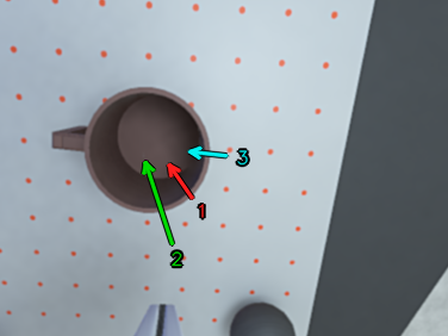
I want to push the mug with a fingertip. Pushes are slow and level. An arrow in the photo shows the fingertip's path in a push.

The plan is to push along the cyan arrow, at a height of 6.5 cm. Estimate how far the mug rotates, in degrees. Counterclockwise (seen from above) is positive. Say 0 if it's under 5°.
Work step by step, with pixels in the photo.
The push goes from (226, 155) to (190, 151).
In the photo, it goes mostly left.
The center of mass is at (148, 142). Projected to the push's height, it's at (145, 146).
The push's line passes through the center of mass.
Pushing left, through the center of mass, slides it with almost no turn.
Answer: 0
